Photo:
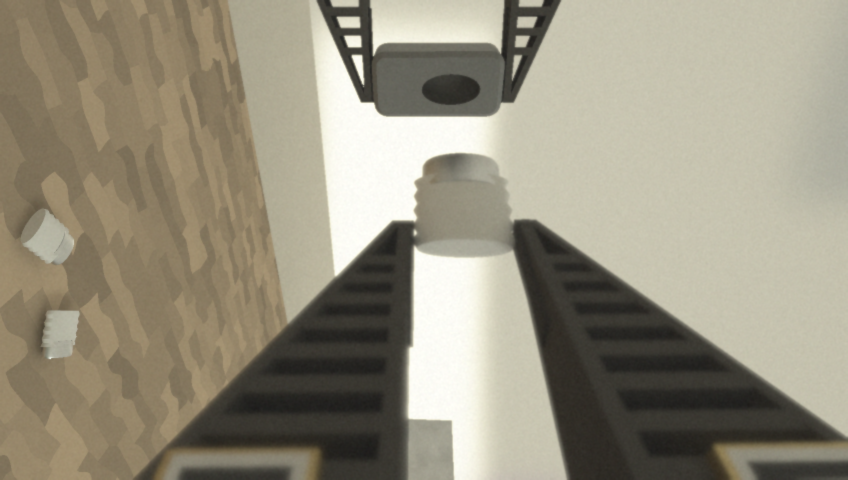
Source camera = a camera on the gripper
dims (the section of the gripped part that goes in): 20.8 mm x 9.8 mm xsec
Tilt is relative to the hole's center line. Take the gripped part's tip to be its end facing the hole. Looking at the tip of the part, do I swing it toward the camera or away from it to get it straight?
Away
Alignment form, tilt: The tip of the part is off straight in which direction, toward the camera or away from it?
The tip is off straight by 21° toward the camera.
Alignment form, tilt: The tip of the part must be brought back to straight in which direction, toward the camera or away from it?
The tip must be brought back 21° away from the camera.
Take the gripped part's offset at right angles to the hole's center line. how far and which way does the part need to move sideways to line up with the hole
1.3 mm right
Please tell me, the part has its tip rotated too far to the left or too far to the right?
Too far to the right.
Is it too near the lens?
Yes
